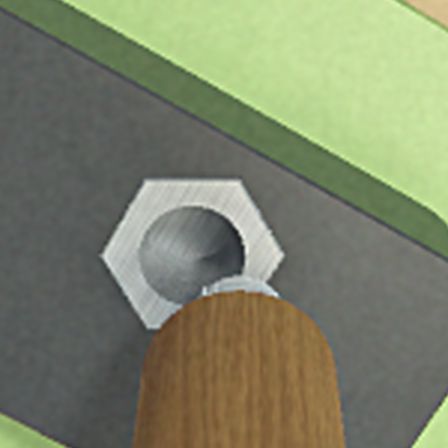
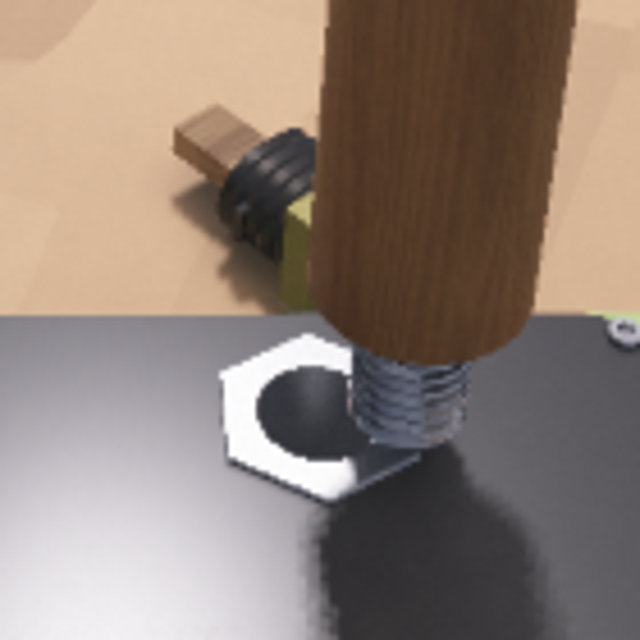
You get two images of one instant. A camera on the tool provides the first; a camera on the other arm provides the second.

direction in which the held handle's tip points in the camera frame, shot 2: [0.04, 0.80, 0.60]
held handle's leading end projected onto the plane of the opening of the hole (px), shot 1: (238, 307)
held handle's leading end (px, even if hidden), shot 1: (238, 319)
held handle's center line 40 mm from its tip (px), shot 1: (238, 430)
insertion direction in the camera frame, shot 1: [-0.03, -0.30, 0.95]
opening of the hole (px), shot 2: (318, 412)
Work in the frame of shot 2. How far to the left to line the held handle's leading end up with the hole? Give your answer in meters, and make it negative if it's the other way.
0.011
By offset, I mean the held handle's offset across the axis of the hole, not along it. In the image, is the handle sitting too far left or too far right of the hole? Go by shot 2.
Right
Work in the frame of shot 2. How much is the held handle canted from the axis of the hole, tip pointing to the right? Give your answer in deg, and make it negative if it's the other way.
1
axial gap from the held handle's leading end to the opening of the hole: 0.005 m
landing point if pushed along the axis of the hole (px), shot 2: (401, 434)
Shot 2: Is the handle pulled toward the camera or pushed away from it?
pulled
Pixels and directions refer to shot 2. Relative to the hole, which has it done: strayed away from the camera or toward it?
toward
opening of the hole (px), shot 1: (192, 256)
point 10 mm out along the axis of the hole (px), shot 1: (191, 278)
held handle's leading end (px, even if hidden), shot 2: (405, 407)
